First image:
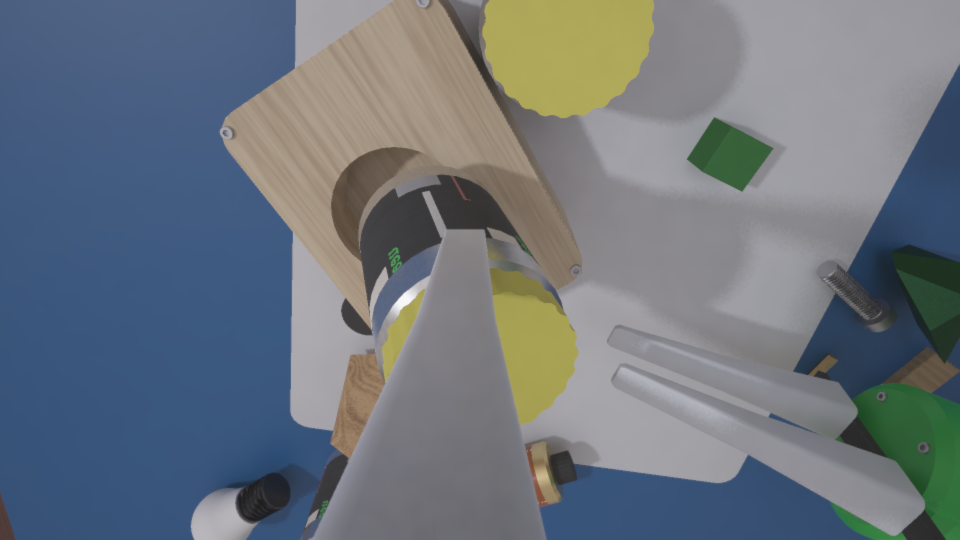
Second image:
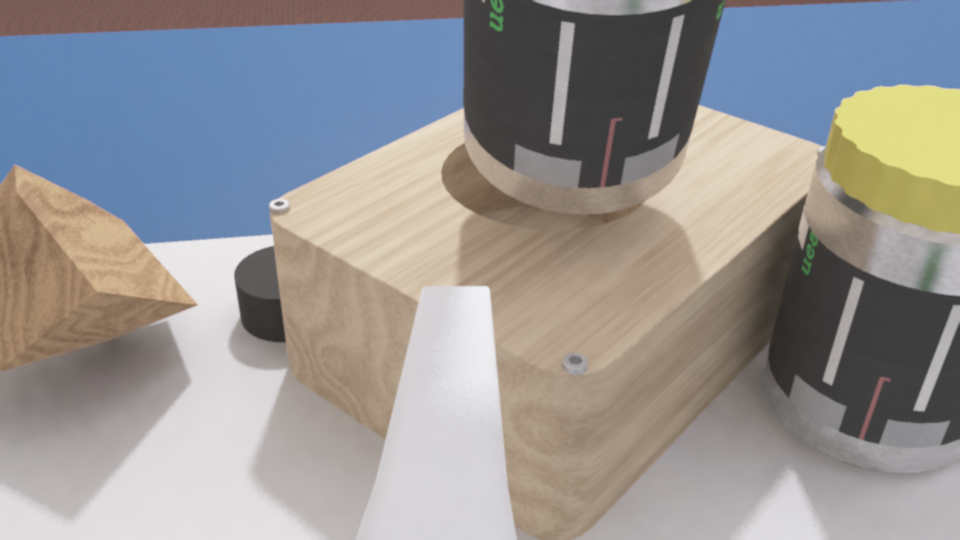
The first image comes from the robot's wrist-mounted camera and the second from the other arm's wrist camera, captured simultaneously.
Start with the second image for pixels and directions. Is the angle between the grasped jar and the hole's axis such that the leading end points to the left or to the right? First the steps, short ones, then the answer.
Leading end at [574, 136]
30 mm back along its center line: [585, 45]
If it were straight, that would be at [583, 27]
The difference has a component of 3.2 px to the right
At about 4.1 px/mm, that's 3.2 / 4.1 = 0.8 mm
Its back end leans asin(0.8 / 30) = 2° that way, so its leading end points to the left
Final answer: left
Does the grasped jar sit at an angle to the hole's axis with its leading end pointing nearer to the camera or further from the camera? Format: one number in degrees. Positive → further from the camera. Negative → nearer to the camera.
17
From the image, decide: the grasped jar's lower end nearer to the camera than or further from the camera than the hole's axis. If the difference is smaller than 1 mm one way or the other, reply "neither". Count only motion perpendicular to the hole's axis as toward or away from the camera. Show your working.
The second image: leading end at [574, 136], hole at [546, 173]
The first image: leading end at [430, 231], hole at [399, 214]
Let g be the gap along the axis, d the offset away from the second image's camera, and s the offset to the right in the second image
s ≈ 7.0 mm
In the second image it looks 10.2 mm out along the axis: 0.88 g + 0.48 d - 0.01 s = 10.2
In the first image it looks 14.3 mm across the axis (right is positive): -1.0 d + 0.01 s = 14.3
Solving: g = 19.4 mm, d = -14.2 mm
Final answer: nearer
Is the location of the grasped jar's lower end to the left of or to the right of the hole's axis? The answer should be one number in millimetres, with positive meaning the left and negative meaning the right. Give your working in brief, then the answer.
Leading end at [574, 136], hole at [546, 173]
Gap along the axis ≈ 19.4 mm
Pushed straight in, it lands at [568, 200]
Its miss has a component of 24.6 px to the right
Scale that way ≈ 3.52 px/mm
Offset = 24.6 / 3.52 = 7.0 mm
Final answer: -7.0
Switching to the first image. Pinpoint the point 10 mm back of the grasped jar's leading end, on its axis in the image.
[434, 242]
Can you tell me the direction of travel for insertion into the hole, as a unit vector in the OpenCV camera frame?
[0.01, -0.45, 0.89]
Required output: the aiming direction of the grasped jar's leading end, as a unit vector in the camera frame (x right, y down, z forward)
[-0.26, -0.52, 0.81]
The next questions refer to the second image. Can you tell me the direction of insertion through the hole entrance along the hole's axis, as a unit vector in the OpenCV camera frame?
[-0.02, 0.82, 0.57]
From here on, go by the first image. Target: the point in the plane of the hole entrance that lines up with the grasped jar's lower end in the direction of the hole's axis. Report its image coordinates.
[434, 214]
